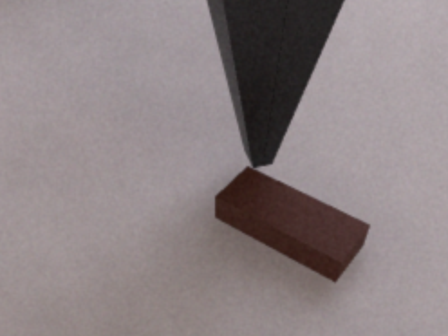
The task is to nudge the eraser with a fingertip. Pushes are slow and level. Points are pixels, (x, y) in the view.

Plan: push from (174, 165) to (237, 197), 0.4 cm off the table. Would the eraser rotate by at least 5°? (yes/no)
no
